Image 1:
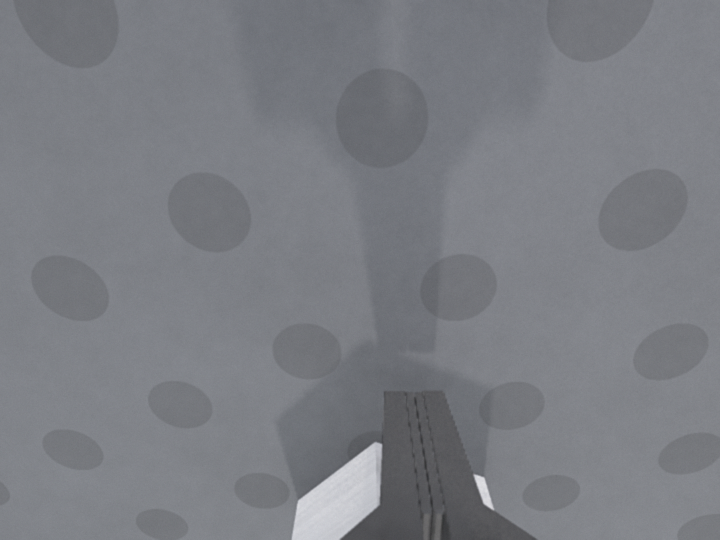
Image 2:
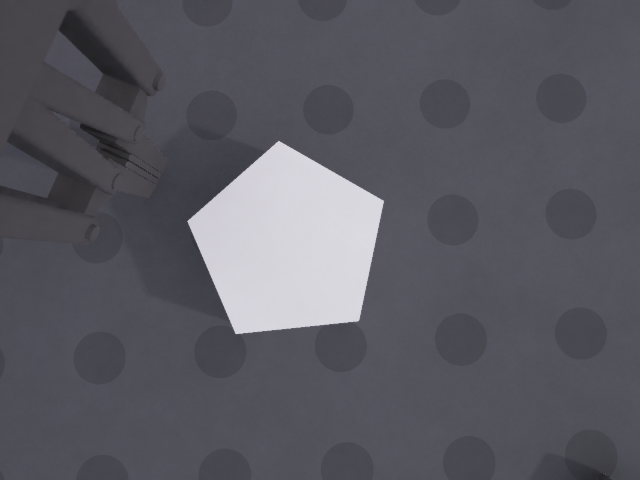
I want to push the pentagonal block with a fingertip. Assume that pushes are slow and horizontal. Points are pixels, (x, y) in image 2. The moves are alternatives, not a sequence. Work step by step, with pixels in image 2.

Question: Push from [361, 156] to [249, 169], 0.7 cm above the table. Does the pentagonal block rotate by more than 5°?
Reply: Center of mass: [291, 245]
Looking along the push, its line passes 2.8 cm right of the center of mass.
Pushing on the right turns it counterclockwise.
Answer: Yes.

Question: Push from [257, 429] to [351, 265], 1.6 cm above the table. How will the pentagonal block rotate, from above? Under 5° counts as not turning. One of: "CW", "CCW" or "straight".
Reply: Center of mass: [291, 245]
Looking along the push, its line passes 2.1 cm right of the center of mass.
Pushing on the right turns it counterclockwise.
Answer: CCW

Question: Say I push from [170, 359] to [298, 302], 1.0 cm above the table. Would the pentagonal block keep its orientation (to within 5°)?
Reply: Center of mass: [291, 245]
Looking along the push, its line passes 1.8 cm right of the center of mass.
Pushing on the right turns it counterclockwise.
Answer: No.

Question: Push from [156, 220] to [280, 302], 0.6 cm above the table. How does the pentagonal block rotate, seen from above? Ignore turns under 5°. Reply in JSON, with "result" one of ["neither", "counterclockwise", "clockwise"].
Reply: Center of mass: [291, 245]
Looking along the push, its line passes 1.8 cm right of the center of mass.
Pushing on the right turns it counterclockwise.
Answer: {"result": "counterclockwise"}

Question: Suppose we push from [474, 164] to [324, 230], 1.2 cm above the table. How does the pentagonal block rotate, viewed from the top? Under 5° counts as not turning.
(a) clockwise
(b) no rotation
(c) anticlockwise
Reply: Center of mass: [291, 245]
The line of the push goes through the center of mass.
That leaves almost no lever to turn it.
Answer: b
